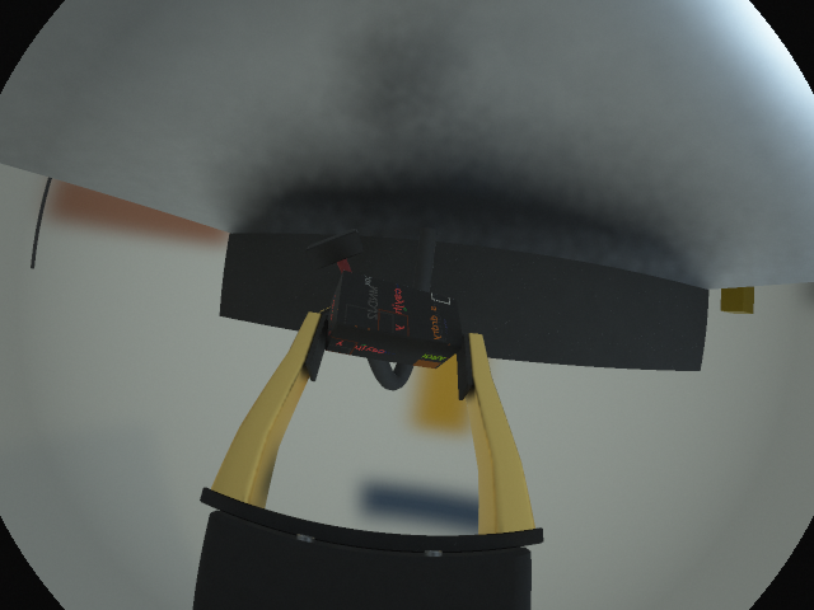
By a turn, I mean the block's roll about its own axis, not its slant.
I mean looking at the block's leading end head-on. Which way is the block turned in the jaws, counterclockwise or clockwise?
counterclockwise
